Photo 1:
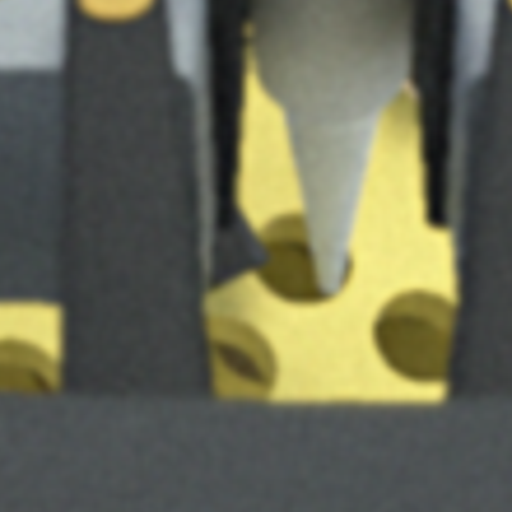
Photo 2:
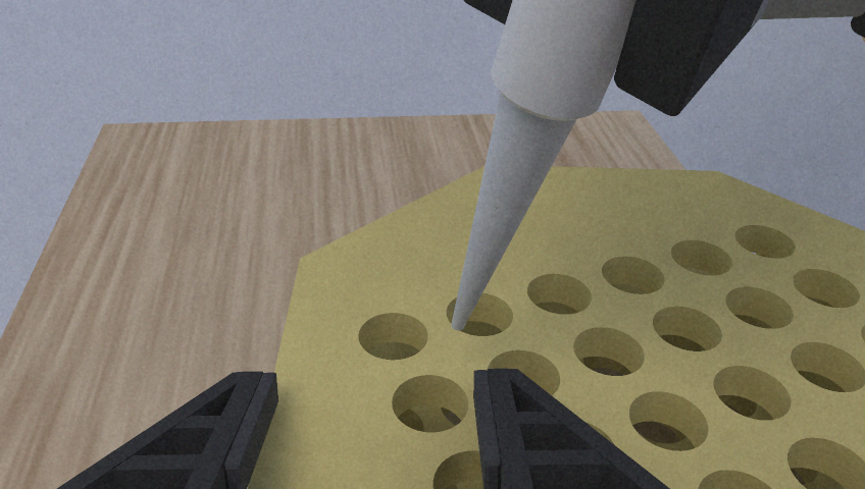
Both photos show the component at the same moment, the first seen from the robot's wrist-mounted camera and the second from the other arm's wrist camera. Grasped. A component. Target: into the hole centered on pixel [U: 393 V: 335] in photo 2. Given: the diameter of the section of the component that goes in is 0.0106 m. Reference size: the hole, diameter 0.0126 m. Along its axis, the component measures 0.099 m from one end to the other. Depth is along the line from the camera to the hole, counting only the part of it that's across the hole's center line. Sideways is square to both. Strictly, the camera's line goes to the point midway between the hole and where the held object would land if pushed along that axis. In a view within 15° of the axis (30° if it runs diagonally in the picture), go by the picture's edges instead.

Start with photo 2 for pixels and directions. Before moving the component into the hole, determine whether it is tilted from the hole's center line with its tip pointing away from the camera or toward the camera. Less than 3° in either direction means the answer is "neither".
Away
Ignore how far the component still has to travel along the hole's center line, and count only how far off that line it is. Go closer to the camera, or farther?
Farther.
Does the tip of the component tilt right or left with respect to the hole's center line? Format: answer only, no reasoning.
Left
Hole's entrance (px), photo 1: [423, 336]
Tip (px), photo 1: [330, 286]
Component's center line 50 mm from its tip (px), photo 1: [331, 36]
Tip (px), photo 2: [457, 325]
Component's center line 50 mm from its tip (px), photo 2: [554, 61]
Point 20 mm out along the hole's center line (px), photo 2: [394, 245]
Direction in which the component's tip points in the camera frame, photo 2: [-0.21, 0.71, 0.67]
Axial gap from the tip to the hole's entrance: 10.3 mm
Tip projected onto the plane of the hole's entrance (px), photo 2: [454, 370]
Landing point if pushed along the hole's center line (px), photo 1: [310, 322]
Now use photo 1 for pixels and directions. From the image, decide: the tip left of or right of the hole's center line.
Left
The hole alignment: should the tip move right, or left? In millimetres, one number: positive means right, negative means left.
12.3
